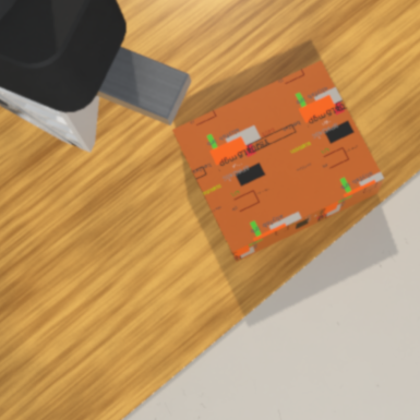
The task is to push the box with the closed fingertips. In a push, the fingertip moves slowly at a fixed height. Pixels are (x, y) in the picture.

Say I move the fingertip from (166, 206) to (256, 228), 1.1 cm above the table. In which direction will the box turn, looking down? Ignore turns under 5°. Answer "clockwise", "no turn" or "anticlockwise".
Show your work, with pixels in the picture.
In the picture, it goes mostly right.
The center of mass is at (278, 162).
The push's line passes below the center of mass.
Pushing right, below the center of mass, turns it counterclockwise.
Answer: anticlockwise
